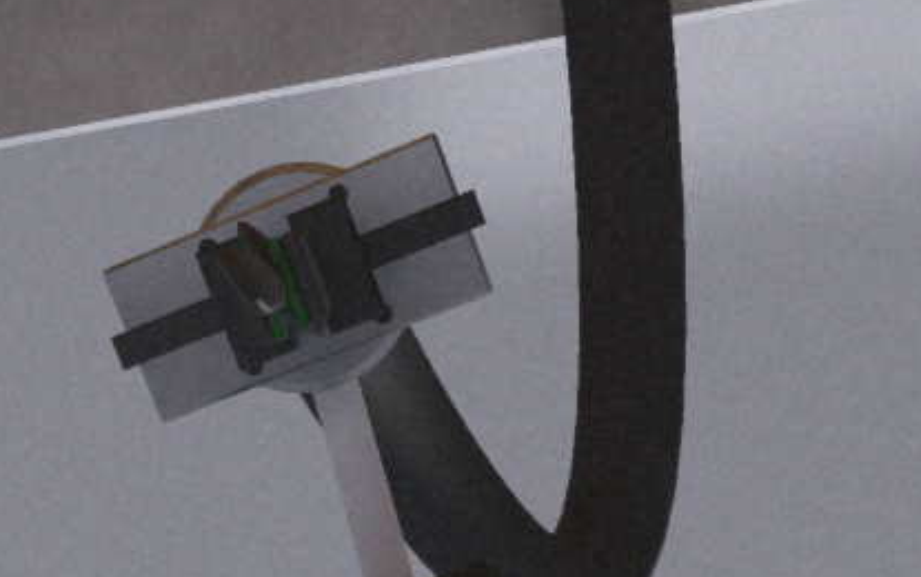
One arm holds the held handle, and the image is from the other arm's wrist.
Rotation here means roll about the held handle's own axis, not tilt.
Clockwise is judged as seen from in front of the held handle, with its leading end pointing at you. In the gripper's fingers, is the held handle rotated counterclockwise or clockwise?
counterclockwise

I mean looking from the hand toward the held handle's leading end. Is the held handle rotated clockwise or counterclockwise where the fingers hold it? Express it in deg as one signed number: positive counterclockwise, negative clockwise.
-15

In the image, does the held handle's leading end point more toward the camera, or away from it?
toward
